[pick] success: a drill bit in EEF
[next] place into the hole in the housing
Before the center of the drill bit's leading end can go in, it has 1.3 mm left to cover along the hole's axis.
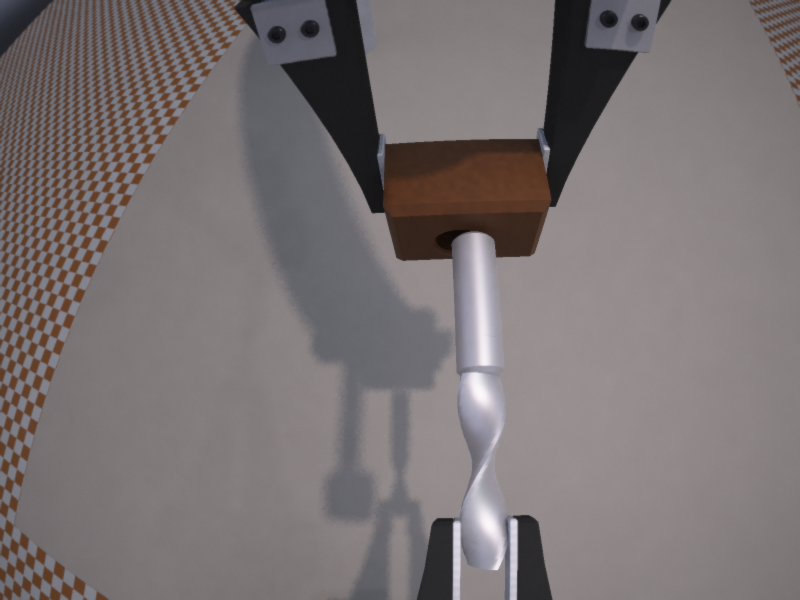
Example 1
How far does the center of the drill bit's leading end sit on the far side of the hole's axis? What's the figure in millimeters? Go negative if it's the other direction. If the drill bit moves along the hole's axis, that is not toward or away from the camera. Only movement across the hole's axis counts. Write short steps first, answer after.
Leading end at [472, 240], hole at [458, 243]
Gap along the axis ≈ 1.3 mm
Pushed straight in, it lands at [472, 236]
Its miss has a component of 6.3 px towards the camera
Scale that way ≈ 1.66 px/mm
Offset = 6.3 / 1.66 = 3.8 mm
=> -3.8
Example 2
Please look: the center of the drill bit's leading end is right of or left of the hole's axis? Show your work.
Leading end at [472, 240], hole at [458, 243]
Gap along the axis ≈ 1.3 mm
Pushed straight in, it lands at [472, 236]
Its miss has a component of 14.1 px right
Scale that way ≈ 3.35 px/mm
Offset = 14.1 / 3.35 = 4.2 mm
=> right
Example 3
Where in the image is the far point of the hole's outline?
[459, 254]
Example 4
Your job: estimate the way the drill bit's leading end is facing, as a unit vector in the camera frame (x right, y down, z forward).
[0.01, -0.93, 0.38]
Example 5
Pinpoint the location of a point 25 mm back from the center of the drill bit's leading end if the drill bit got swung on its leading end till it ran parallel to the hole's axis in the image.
[478, 321]
